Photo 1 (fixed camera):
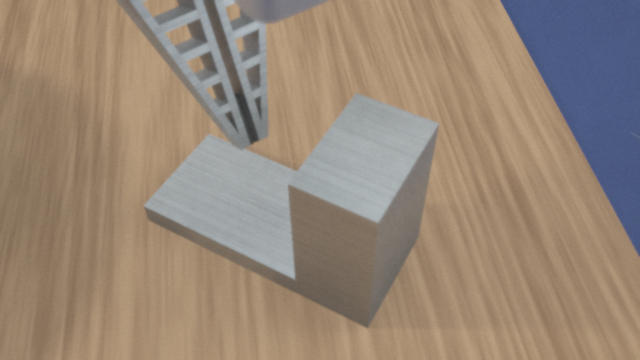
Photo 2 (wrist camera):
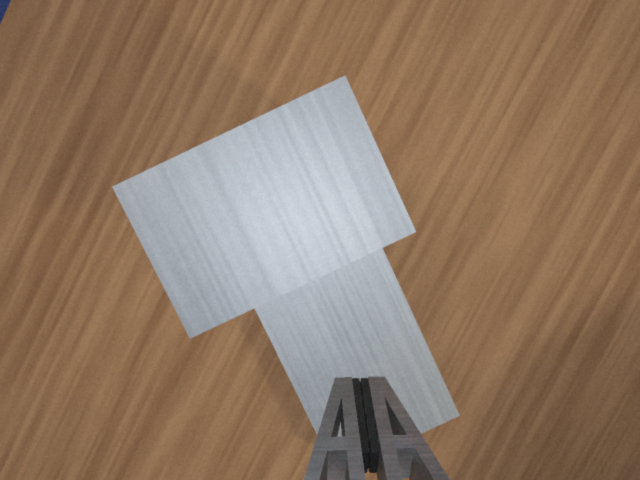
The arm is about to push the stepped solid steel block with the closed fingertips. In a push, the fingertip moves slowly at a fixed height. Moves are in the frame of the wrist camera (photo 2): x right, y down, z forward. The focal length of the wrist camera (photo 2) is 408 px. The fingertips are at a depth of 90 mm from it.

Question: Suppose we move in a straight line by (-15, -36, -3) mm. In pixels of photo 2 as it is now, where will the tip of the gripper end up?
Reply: (291, 222)

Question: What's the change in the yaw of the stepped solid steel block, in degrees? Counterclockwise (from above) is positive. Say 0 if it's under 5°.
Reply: 0

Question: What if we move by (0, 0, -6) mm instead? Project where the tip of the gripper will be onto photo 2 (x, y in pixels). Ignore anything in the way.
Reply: (362, 399)

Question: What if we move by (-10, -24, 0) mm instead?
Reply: (313, 278)

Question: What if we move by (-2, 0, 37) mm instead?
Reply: (340, 344)

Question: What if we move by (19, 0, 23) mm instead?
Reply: (421, 358)
